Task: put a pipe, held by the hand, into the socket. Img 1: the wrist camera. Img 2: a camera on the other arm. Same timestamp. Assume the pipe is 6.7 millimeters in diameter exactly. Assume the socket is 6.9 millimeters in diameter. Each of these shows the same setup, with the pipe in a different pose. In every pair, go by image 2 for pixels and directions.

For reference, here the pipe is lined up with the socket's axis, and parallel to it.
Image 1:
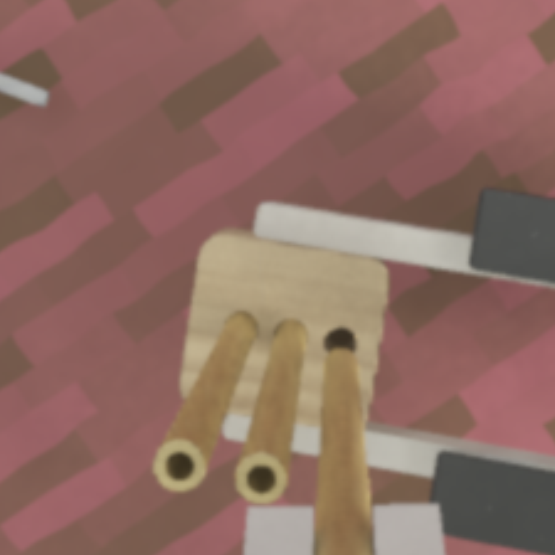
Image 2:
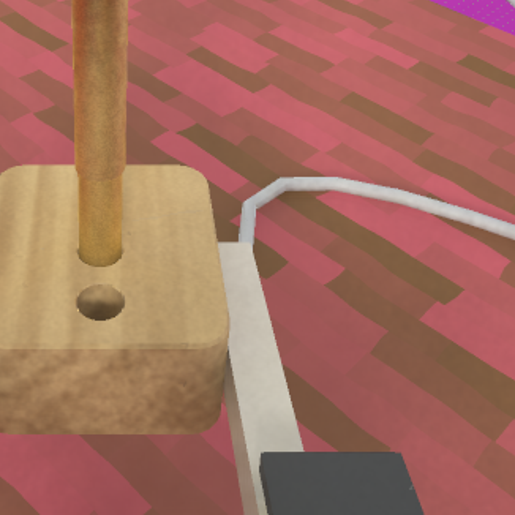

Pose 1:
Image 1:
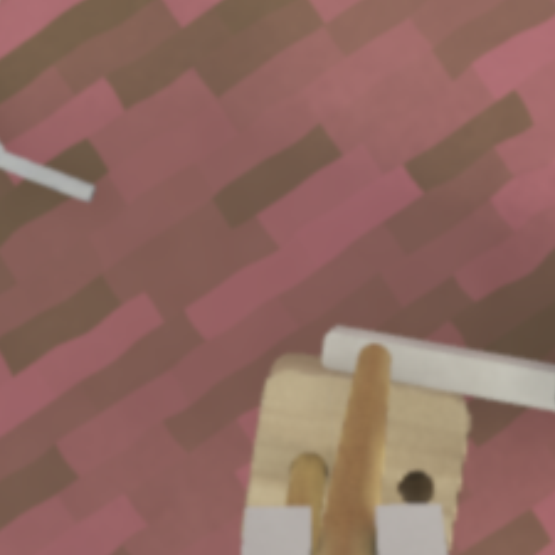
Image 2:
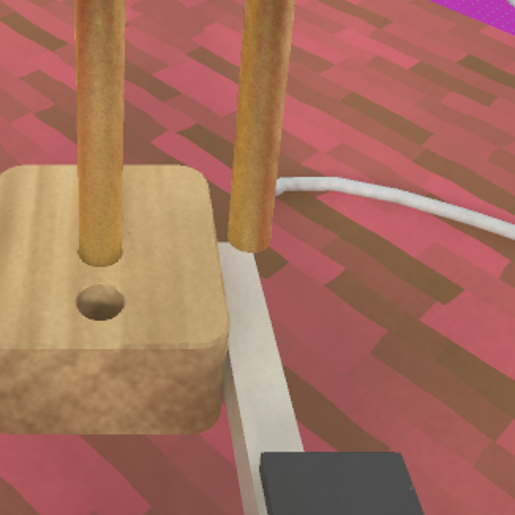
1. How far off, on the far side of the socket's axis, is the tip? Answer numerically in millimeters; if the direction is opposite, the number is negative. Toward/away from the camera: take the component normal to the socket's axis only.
+14.7
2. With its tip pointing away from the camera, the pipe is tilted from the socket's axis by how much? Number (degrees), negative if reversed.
-2
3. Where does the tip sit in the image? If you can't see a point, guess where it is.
[248, 238]

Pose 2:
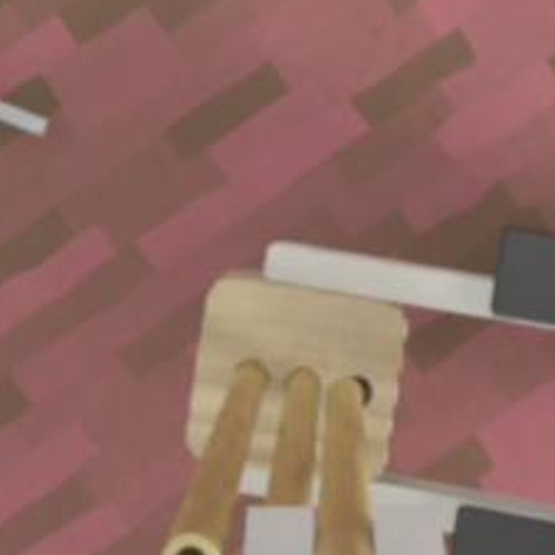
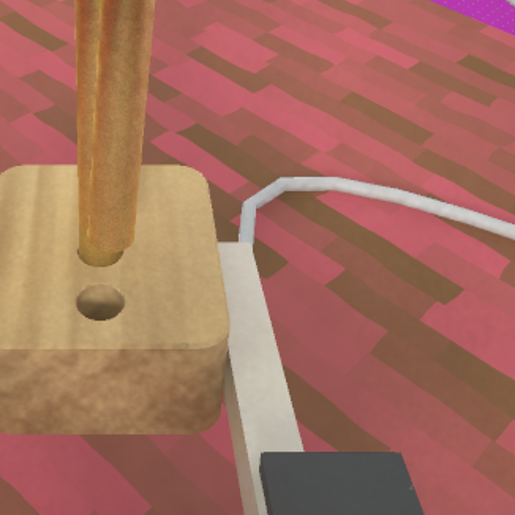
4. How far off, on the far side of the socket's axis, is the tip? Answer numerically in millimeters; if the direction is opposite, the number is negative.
+2.5
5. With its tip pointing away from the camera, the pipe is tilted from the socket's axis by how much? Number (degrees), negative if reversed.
-1
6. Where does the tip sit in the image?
[111, 235]

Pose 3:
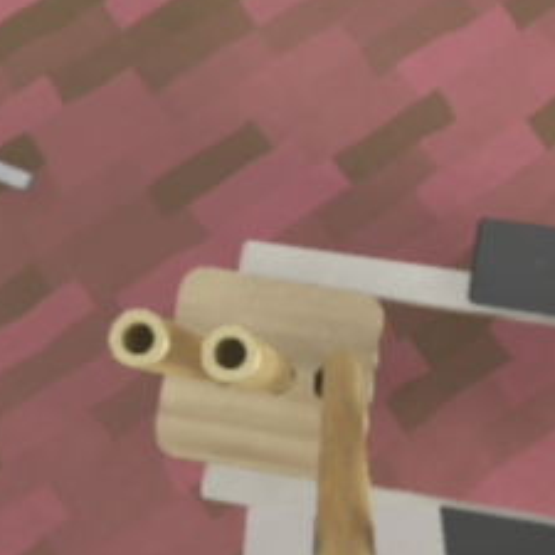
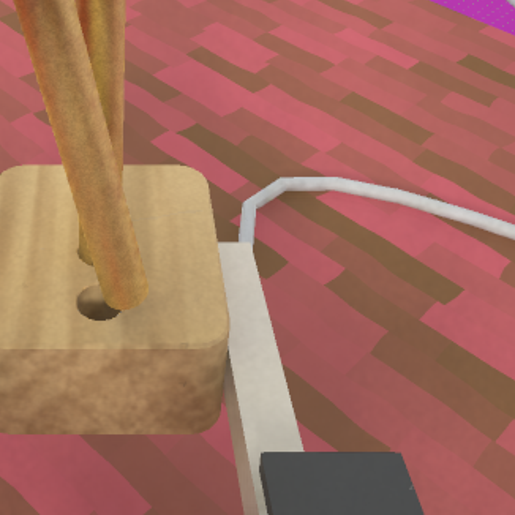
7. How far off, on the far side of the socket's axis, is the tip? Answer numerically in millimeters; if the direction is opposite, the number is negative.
-1.4
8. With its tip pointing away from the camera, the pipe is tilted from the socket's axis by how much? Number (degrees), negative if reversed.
+2
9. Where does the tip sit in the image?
[125, 291]

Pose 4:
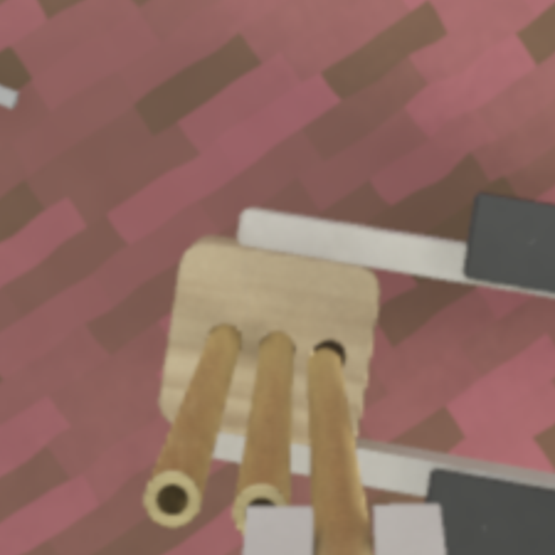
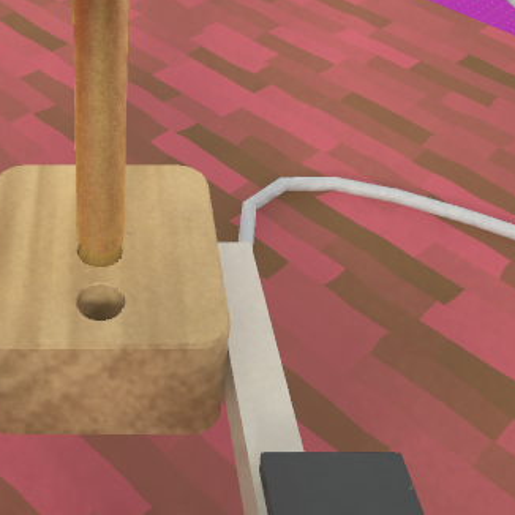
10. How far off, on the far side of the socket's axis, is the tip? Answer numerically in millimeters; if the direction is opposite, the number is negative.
+1.2
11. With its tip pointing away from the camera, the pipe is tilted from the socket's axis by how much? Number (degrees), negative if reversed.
0
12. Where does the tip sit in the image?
[100, 236]

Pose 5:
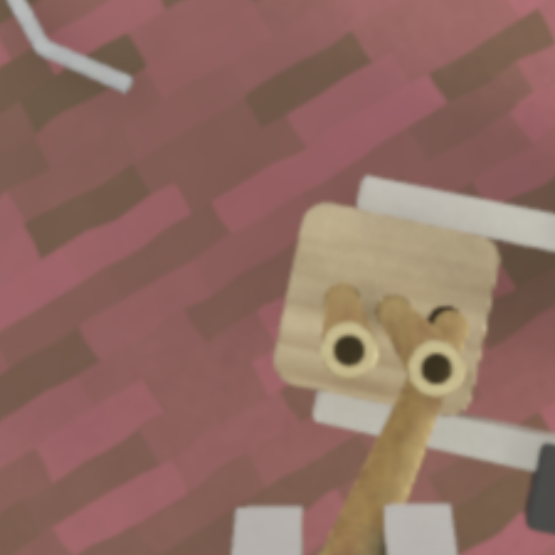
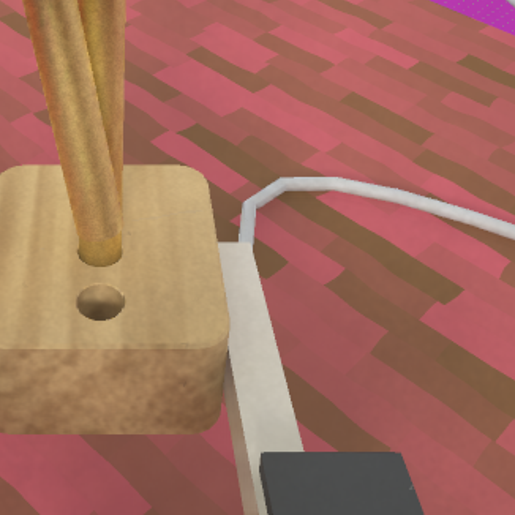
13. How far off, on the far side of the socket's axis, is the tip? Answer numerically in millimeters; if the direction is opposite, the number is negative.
0.0
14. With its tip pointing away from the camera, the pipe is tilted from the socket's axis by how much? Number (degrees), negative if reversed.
-8
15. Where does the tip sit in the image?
[100, 227]
